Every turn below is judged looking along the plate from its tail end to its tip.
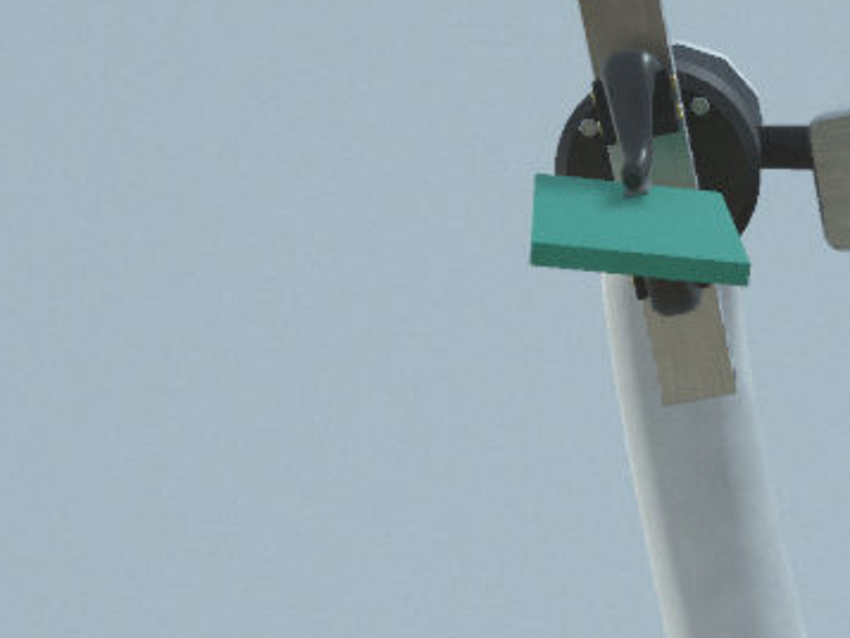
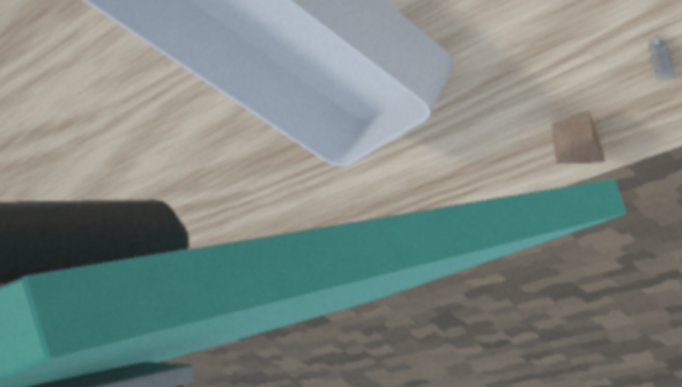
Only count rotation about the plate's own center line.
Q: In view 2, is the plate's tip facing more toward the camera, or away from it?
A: Away
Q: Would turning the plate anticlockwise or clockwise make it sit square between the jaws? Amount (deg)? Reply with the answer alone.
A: 17.5° clockwise
